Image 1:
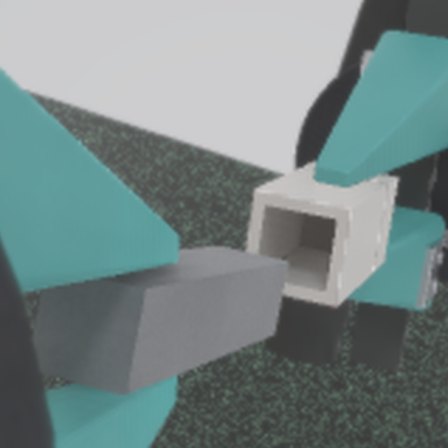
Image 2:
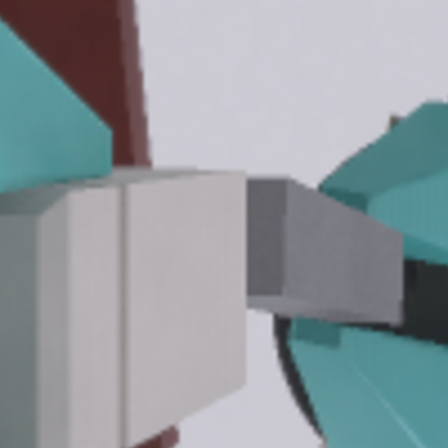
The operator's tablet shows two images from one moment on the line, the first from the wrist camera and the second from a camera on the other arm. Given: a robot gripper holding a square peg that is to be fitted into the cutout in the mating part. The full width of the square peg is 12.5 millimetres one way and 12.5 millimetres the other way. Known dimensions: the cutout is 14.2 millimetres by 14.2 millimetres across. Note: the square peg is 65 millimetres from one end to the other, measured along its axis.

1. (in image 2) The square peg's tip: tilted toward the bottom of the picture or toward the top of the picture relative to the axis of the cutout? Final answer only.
up

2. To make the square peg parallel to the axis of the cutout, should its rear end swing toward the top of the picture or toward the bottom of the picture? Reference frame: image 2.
up

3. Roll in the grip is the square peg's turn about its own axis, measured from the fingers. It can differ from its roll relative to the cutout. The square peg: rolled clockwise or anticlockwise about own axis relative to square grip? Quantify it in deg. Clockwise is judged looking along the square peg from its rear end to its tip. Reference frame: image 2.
clockwise, 10.6°
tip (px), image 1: [246, 289]
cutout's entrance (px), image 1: [295, 248]
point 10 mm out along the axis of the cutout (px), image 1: [280, 258]
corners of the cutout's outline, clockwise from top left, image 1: [264, 204], [337, 219], [325, 292], [254, 276]
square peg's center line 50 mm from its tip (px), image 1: [134, 317]
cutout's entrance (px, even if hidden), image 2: [144, 274]
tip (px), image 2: [227, 234]
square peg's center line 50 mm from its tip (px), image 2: [333, 269]
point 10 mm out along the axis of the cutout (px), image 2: [177, 265]
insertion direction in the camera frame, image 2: [-0.28, 0.00, -0.96]
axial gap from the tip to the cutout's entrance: 28 mm
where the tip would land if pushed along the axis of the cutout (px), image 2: [141, 255]
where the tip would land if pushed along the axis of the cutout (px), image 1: [292, 256]
